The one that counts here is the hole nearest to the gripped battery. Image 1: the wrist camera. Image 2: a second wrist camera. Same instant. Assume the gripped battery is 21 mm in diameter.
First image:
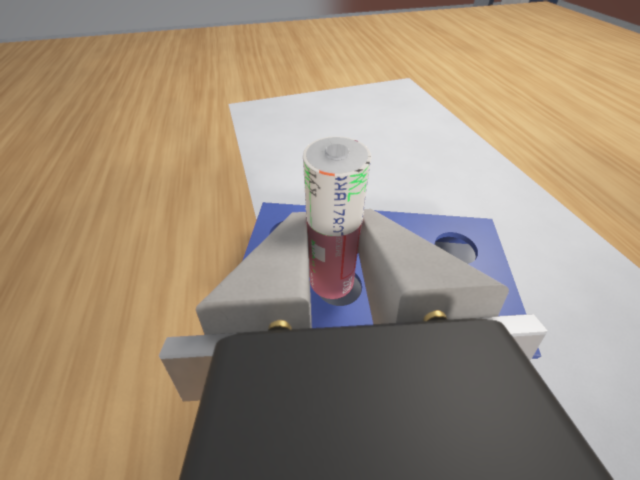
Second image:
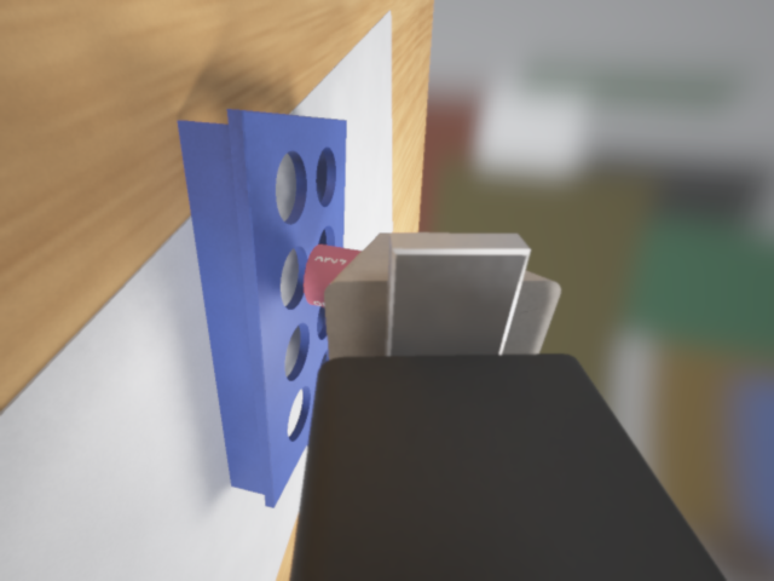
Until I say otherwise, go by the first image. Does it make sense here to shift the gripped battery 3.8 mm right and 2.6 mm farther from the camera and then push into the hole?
Yes. It's already straight, so go ahead.
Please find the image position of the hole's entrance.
(339, 285)
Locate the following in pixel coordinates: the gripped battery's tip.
(331, 279)
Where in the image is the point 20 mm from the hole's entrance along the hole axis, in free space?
(341, 261)
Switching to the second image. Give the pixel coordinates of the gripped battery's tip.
(315, 274)
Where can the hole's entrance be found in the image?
(295, 278)
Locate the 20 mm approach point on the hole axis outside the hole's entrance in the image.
(349, 286)
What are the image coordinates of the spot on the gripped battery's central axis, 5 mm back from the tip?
(329, 276)
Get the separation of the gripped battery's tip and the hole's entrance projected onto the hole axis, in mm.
8.6 mm
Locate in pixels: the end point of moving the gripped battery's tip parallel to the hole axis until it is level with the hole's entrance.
(292, 271)
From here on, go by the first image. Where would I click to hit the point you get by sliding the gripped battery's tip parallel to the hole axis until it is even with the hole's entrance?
(331, 289)
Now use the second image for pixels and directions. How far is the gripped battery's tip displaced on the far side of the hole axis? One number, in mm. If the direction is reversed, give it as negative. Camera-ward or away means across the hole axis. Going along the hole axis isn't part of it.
-4.0
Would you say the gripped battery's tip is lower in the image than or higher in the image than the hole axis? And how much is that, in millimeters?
higher, 2.3 mm
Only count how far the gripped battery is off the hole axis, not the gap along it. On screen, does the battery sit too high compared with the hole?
Yes
